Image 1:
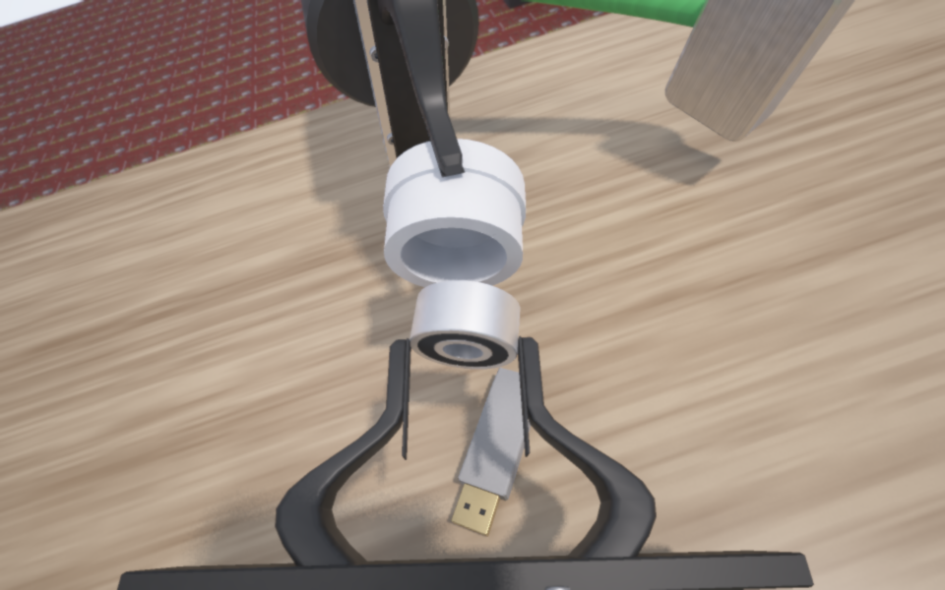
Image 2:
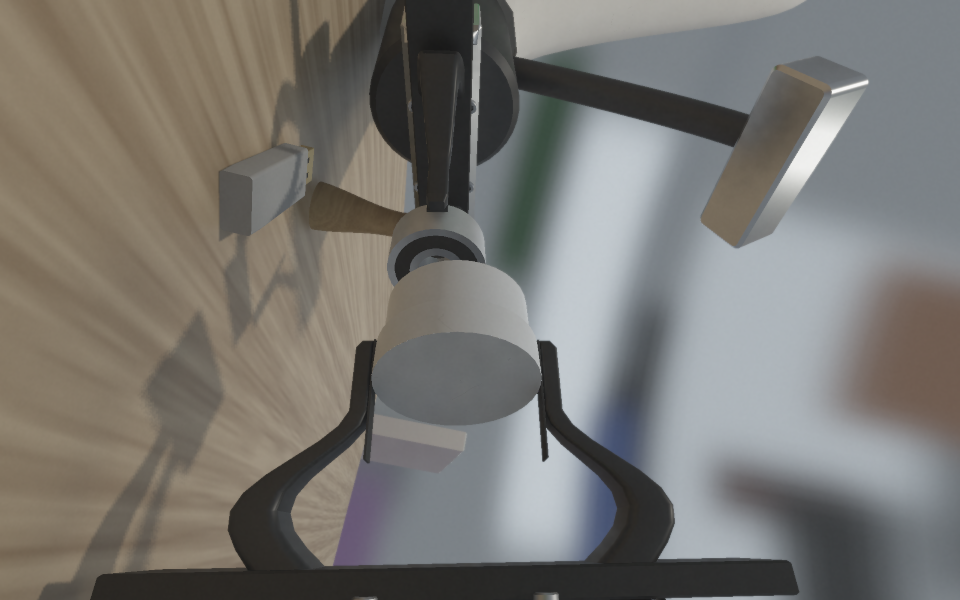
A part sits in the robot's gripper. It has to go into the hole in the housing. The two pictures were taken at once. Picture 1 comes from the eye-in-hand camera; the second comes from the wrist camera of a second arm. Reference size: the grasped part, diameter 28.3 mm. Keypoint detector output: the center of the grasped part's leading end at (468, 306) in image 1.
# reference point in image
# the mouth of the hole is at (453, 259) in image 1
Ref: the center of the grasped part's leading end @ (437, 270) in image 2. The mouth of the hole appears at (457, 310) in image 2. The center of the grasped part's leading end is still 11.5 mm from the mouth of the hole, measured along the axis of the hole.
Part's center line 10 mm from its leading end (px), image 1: (464, 339)
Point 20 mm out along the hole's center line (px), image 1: (451, 325)
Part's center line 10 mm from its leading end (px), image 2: (438, 250)
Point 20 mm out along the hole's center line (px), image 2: (457, 261)
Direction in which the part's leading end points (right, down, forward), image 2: [0.04, 0.66, -0.75]
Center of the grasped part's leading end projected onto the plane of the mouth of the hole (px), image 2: (435, 300)
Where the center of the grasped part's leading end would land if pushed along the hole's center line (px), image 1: (468, 270)

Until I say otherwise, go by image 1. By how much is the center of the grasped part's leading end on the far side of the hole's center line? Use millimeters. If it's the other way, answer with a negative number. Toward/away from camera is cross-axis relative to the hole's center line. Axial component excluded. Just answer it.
5.8

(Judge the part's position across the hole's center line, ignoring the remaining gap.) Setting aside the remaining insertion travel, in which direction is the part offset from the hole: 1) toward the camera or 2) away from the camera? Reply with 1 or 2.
2

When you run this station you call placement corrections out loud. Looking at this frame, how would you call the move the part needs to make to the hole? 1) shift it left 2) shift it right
1

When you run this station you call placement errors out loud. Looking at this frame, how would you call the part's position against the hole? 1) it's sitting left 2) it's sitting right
2
